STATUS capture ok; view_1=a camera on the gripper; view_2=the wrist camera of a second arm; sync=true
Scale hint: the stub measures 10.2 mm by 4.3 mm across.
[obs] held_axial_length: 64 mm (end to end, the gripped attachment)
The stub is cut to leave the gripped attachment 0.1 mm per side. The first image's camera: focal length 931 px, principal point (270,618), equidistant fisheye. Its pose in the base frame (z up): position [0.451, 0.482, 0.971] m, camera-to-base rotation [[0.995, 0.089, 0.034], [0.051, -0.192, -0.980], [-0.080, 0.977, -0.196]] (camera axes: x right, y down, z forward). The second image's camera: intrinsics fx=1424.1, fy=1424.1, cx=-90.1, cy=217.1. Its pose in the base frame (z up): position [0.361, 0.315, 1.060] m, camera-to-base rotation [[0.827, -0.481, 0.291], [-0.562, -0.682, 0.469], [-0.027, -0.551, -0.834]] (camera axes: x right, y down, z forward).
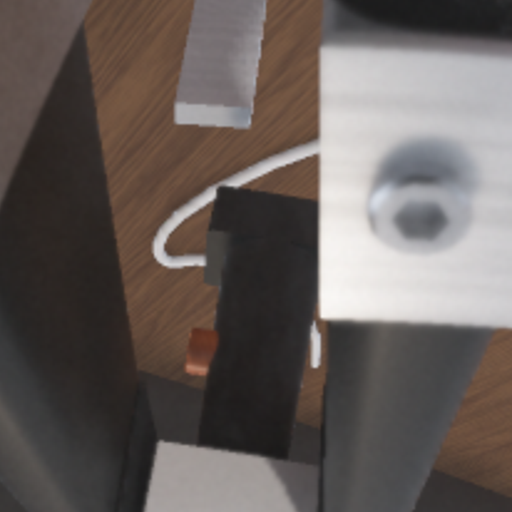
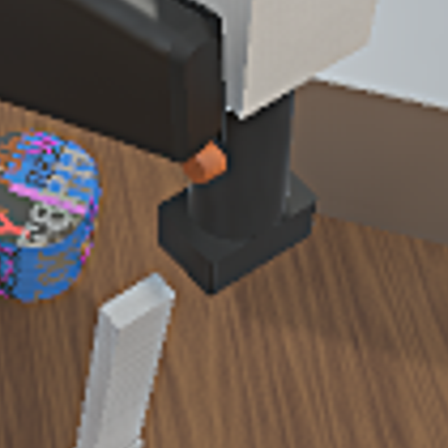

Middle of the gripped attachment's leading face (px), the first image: (280,221)
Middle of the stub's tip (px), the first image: (212,115)
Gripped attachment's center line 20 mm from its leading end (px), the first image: (260,343)
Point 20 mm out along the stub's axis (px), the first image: (195,231)
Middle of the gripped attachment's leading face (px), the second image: (233,238)
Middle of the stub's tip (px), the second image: (137,300)
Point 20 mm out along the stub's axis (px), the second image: (154,223)
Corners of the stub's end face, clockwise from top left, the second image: (100,307), (155,272), (175,293), (119,329)
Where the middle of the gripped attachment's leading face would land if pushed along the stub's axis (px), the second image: (218,289)
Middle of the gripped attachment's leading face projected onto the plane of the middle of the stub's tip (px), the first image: (287,145)

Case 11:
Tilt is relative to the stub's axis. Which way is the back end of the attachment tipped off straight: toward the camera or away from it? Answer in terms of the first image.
The back end is tipped toward the camera.

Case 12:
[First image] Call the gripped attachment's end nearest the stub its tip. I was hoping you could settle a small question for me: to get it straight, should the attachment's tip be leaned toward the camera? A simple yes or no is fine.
Yes

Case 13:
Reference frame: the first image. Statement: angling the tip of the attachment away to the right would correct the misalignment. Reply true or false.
false

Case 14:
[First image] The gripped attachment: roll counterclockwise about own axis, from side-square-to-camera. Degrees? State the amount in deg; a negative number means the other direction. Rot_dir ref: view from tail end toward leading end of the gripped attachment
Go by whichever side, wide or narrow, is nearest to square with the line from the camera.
-0.3

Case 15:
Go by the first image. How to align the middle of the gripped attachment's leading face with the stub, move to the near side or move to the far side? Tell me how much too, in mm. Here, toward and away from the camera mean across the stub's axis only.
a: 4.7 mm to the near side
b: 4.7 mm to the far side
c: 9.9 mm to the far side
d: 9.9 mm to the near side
a

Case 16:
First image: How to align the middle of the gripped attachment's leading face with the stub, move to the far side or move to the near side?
Near side

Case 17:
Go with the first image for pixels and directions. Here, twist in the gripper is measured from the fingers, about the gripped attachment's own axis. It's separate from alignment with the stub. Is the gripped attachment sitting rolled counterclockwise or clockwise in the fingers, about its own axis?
Clockwise

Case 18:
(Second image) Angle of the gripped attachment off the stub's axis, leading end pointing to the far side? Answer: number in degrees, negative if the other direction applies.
-0.8
